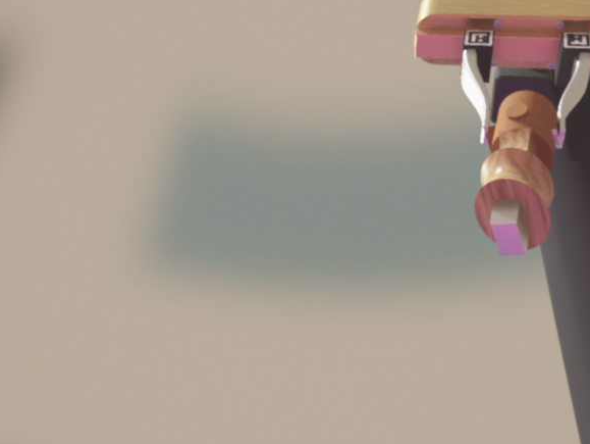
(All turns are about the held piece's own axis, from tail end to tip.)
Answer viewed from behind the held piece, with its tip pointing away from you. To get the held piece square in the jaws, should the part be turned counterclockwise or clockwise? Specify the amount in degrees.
counterclockwise, 17 degrees

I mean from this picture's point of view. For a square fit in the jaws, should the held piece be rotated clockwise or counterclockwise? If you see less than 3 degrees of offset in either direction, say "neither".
clockwise

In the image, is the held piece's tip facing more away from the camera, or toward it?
toward

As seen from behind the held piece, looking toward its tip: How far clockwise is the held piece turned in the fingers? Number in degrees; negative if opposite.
17
